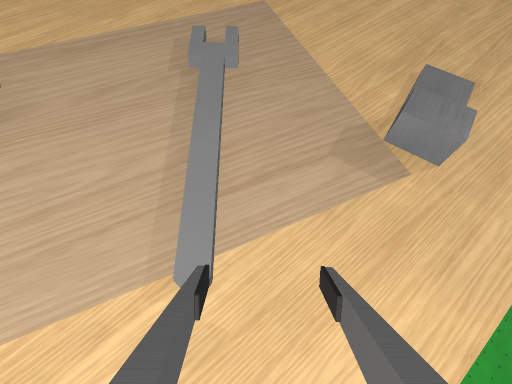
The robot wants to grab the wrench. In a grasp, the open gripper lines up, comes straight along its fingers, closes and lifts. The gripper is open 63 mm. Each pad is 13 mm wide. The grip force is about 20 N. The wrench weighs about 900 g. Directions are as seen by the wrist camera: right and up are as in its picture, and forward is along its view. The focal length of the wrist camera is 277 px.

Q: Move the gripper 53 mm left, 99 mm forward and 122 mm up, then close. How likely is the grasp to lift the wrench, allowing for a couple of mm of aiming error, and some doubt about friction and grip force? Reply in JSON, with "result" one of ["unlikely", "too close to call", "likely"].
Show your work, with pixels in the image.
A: Open fingertips: (170, 111) and (238, 112)
Their height above the table: 12 mm
Way in: clear.
The fingers overlap it by 8 mm from their tips.
Width at the pads: 24 mm
Once gripped, the pads press on it head-on.
Weight: about 900 g
Center of mass: (208, 113)
The pads can hold that.
Answer: {"result": "likely"}
